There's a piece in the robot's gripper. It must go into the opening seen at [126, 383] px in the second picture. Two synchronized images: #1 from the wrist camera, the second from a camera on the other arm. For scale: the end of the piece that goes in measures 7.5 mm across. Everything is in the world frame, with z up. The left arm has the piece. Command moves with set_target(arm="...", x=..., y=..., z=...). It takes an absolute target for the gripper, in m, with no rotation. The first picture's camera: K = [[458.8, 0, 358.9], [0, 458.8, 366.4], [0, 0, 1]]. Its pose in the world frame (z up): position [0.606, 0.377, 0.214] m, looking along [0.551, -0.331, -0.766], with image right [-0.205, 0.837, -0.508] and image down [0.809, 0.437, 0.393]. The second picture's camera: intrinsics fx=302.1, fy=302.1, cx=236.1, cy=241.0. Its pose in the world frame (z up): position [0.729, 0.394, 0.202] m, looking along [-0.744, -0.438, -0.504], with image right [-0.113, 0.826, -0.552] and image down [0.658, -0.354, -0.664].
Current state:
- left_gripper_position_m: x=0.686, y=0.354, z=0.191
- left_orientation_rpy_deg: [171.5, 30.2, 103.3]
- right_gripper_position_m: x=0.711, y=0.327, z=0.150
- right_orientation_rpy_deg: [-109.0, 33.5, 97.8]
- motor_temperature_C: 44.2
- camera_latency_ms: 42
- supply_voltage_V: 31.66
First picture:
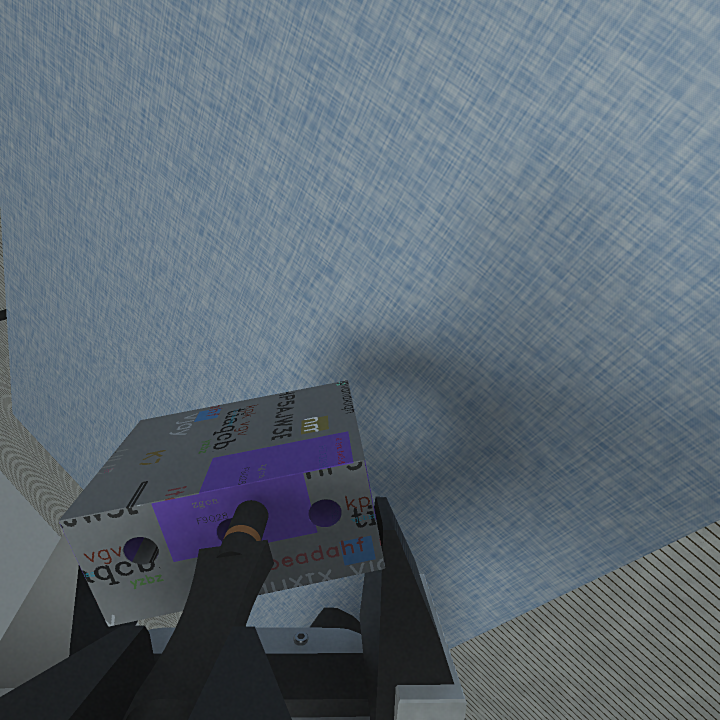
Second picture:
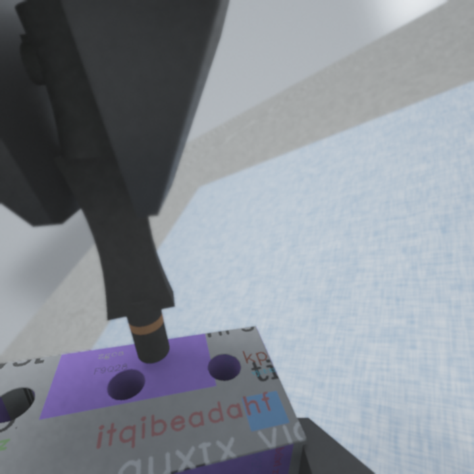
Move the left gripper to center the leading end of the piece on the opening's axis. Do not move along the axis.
set_target(arm="left", x=0.693, y=0.352, z=0.195)
